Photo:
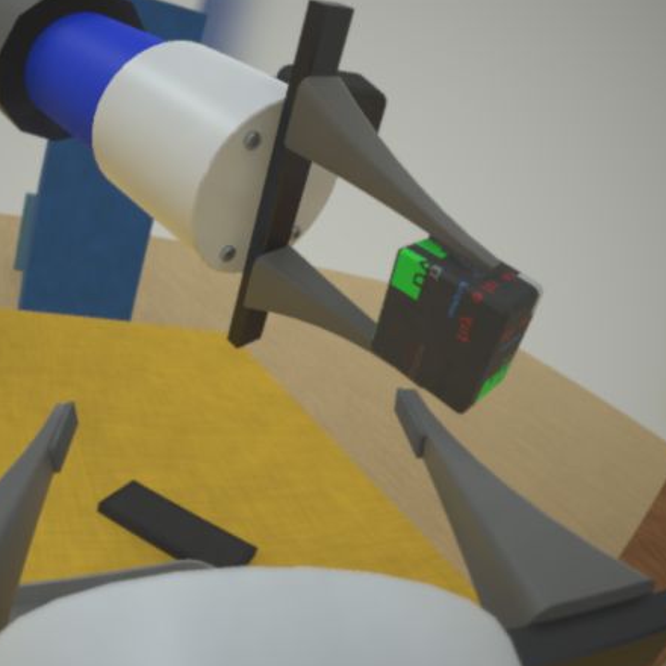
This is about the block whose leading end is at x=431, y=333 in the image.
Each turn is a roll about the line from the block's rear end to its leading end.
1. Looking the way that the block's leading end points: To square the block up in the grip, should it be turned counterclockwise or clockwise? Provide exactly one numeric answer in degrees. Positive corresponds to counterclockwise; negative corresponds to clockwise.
7
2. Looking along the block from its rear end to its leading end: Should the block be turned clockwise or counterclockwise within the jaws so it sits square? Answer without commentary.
Counterclockwise
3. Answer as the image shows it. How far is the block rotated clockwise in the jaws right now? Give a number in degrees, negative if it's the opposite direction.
-7
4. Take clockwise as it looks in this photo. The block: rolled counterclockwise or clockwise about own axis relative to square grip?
Counterclockwise
